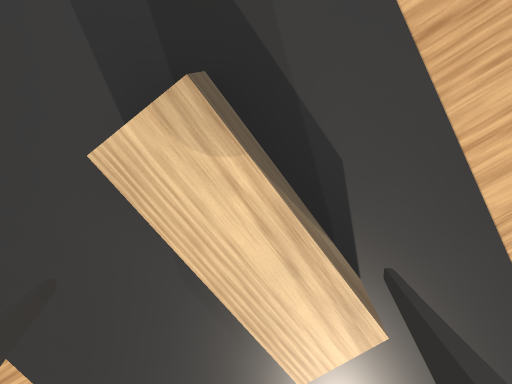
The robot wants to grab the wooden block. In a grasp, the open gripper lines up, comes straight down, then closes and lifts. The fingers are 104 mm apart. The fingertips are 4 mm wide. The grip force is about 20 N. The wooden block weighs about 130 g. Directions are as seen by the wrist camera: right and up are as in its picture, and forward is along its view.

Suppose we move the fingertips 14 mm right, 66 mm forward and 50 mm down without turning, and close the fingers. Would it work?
No

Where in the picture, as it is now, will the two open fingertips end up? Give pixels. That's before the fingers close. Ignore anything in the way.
(156, 351) and (365, 345)

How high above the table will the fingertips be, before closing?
14 mm

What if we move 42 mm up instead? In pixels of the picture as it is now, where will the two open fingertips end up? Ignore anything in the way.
(55, 151) and (383, 140)
